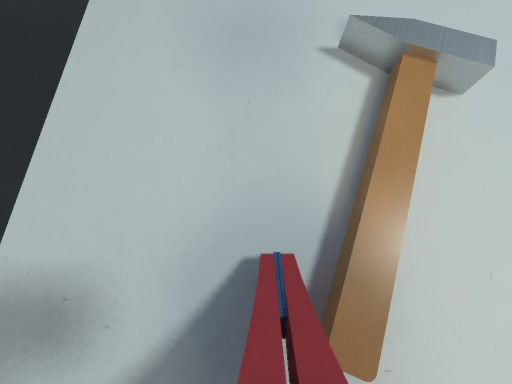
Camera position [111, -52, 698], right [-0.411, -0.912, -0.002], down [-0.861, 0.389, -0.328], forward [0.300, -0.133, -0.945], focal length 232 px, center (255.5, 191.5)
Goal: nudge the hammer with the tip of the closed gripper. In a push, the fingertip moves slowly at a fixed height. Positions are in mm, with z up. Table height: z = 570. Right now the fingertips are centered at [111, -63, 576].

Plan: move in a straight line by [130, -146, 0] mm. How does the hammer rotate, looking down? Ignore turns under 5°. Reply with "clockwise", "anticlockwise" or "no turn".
clockwise

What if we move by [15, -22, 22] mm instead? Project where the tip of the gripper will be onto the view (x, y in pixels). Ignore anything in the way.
[309, 207]

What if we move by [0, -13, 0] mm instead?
[298, 251]
